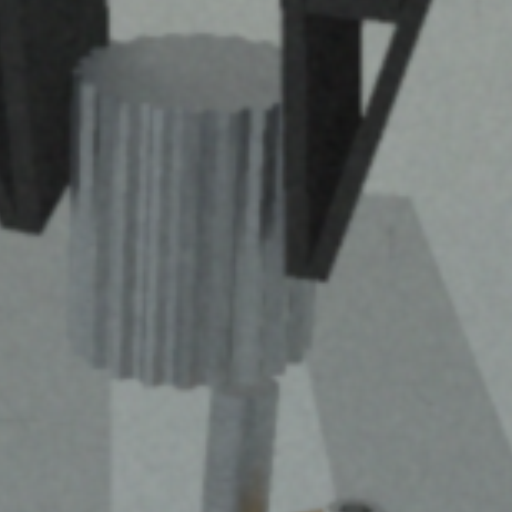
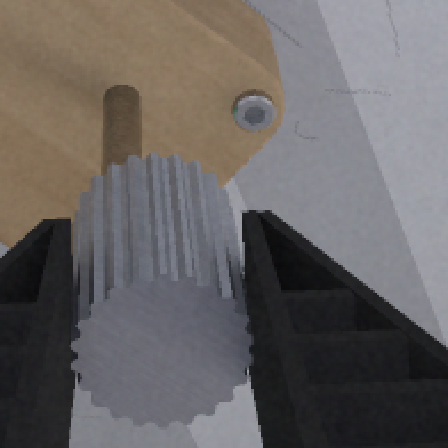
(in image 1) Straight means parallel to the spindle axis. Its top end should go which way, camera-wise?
Away from the camera.

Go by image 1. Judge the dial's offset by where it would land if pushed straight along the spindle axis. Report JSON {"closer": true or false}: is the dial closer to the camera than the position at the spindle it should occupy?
{"closer": true}

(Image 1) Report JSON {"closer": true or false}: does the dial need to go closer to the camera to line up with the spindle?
{"closer": false}

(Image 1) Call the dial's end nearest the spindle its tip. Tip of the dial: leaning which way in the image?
Right

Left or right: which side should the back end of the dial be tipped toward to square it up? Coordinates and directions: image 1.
Right

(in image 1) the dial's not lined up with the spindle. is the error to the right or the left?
to the left
